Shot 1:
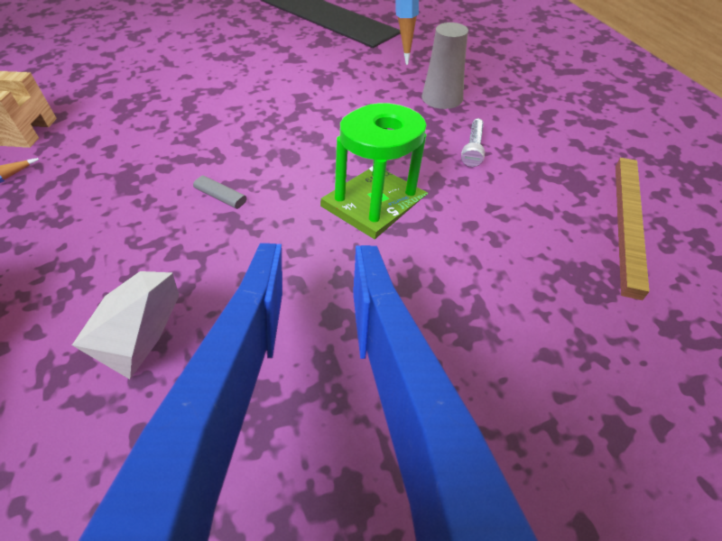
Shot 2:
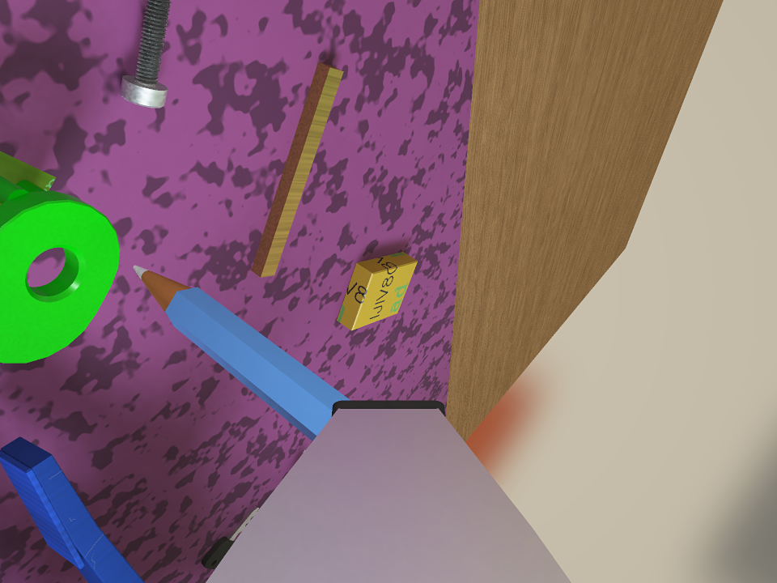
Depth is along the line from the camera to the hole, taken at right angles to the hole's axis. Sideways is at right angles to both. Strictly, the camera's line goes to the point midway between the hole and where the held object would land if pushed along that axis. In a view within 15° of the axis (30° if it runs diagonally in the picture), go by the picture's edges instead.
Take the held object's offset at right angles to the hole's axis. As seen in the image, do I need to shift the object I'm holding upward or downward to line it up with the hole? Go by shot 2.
downward
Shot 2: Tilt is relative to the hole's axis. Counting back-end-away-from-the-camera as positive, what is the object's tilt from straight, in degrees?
-6.1 degrees
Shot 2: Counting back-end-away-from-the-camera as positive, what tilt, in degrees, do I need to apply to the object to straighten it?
6.1 degrees
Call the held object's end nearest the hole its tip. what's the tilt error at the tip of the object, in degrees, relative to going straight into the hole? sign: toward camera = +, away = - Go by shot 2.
-6.1°
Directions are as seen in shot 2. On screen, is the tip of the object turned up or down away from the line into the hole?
up
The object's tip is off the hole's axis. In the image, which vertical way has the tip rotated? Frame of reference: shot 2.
Up
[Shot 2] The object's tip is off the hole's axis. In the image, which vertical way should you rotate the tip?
Down
